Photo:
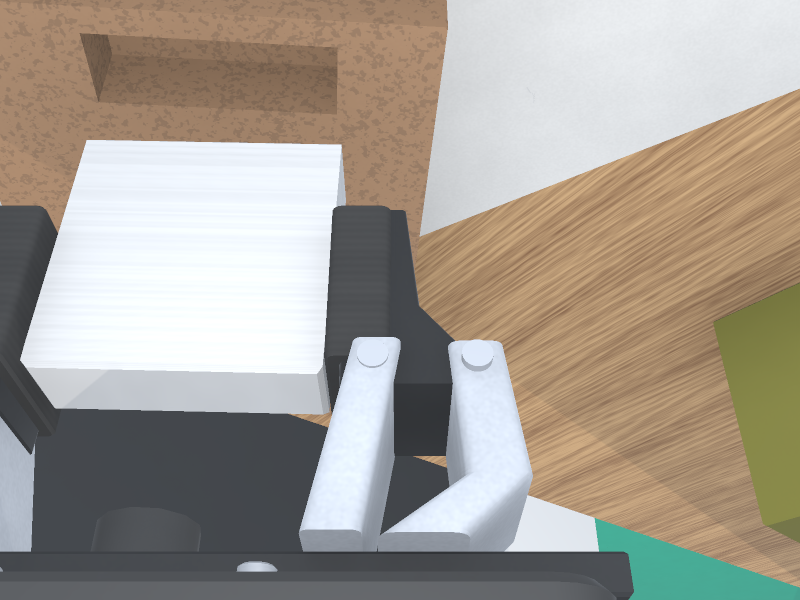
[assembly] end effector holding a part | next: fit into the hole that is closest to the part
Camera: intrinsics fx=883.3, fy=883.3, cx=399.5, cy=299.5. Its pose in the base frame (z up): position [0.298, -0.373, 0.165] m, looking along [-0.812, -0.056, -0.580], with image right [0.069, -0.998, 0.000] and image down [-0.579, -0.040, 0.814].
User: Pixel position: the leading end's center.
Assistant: (221, 167)
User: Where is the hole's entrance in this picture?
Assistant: (214, 75)
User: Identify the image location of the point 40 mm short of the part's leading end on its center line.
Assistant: (188, 349)
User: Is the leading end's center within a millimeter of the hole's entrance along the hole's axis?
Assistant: no
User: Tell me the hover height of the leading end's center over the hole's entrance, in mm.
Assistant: 17.6 mm
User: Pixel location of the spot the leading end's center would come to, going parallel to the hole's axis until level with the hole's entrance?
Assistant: (231, 104)
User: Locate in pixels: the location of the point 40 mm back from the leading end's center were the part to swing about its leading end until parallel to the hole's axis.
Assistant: (193, 345)
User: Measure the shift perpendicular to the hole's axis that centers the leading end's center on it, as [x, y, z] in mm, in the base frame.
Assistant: [7.1, 2.8, 0.0]
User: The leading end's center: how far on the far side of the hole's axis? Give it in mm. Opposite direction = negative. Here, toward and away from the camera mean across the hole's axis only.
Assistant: +6.3
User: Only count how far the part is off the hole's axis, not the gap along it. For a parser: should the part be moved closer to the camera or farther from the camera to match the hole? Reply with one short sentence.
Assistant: It should be moved closer to the camera.
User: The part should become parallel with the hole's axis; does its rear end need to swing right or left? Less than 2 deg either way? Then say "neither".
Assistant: neither
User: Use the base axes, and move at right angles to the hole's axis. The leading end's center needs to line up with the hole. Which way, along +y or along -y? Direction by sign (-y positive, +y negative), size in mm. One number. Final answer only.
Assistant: -2.8
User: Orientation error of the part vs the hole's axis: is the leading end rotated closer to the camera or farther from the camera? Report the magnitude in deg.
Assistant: closer, 2 deg
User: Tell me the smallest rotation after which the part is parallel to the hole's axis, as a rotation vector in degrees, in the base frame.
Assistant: [1, 2, 0]
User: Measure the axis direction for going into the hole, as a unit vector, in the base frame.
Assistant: [0.00, 0.00, -1.00]
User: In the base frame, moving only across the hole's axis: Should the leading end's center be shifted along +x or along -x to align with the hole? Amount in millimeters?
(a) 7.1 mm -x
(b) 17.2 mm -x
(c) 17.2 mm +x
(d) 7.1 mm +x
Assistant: d
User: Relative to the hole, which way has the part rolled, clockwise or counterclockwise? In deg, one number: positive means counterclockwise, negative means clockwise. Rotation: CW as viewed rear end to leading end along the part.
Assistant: +4
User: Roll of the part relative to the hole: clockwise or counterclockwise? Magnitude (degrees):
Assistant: counterclockwise, 4 deg
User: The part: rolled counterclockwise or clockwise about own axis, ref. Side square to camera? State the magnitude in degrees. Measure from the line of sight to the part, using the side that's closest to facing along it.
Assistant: counterclockwise, 16 deg
